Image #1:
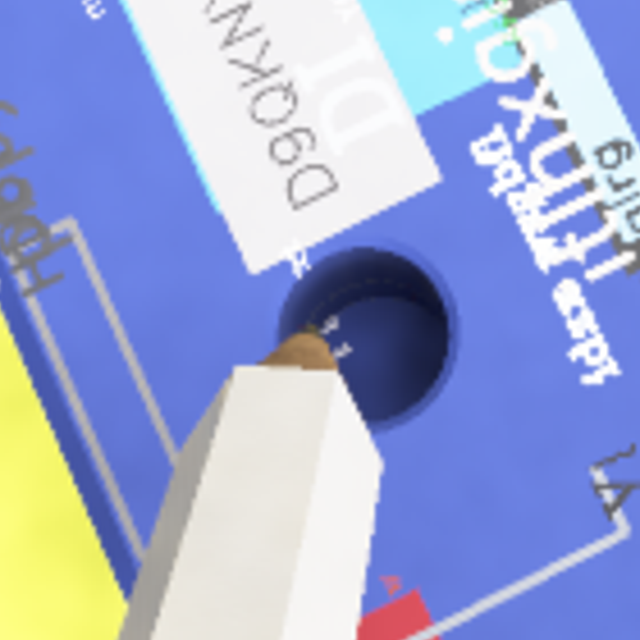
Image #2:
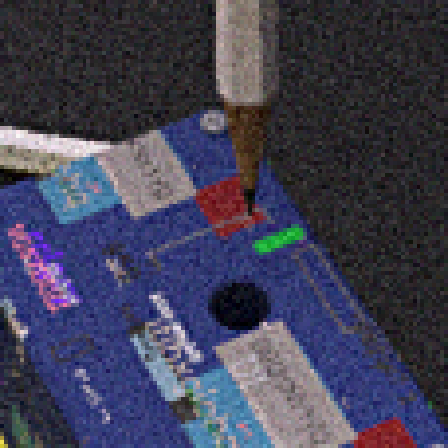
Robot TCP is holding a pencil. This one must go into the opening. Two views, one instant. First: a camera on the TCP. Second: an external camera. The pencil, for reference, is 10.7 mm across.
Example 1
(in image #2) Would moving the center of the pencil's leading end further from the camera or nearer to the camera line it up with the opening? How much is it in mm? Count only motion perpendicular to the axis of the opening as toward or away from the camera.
2.6 mm nearer
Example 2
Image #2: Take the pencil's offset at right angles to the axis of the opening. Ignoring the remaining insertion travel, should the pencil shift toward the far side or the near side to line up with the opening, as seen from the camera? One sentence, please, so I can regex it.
It should shift toward the near side.
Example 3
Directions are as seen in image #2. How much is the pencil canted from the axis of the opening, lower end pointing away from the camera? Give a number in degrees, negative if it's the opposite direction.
-21
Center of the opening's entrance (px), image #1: (362, 333)
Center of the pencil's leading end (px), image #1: (311, 333)
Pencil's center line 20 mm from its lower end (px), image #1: (287, 429)
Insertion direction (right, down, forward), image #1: [0.01, 0.36, 0.93]
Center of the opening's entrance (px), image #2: (240, 304)
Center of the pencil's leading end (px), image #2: (249, 213)
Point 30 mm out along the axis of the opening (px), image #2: (240, 201)
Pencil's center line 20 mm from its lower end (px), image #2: (247, 115)
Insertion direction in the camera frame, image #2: [0.00, 0.67, 0.74]
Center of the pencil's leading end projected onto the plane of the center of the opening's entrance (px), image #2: (249, 293)
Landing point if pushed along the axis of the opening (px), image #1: (335, 373)
